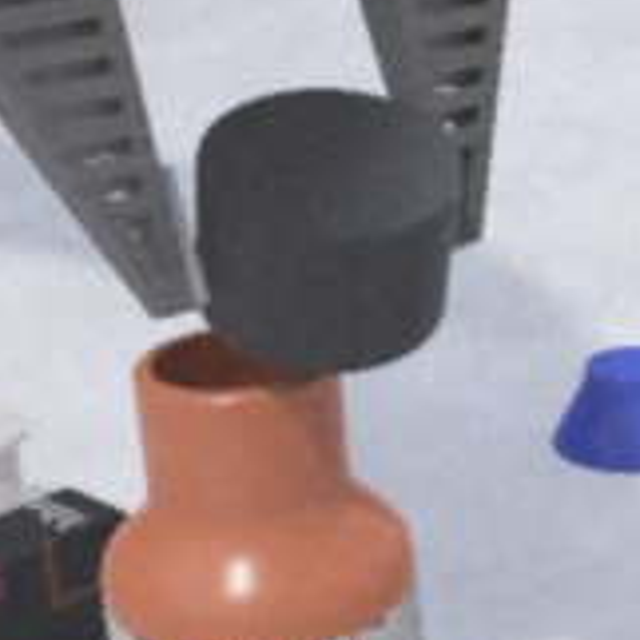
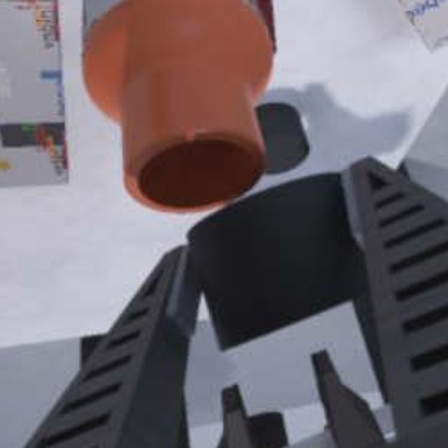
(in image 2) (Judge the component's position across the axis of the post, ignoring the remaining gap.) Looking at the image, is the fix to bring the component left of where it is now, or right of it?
The fix is to bring it left.
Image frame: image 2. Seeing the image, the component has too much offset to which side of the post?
The right
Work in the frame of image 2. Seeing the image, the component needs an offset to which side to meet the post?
The left
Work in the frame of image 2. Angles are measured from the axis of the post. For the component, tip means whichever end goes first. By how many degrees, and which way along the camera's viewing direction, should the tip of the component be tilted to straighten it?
19° away from the camera
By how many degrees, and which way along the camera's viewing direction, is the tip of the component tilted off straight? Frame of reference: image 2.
19° toward the camera
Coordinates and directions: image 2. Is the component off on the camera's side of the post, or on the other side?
the other side
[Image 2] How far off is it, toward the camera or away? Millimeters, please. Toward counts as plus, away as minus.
-2.1 mm
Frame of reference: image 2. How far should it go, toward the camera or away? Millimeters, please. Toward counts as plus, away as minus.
+2.1 mm
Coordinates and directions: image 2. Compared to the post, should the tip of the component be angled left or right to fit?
Right.
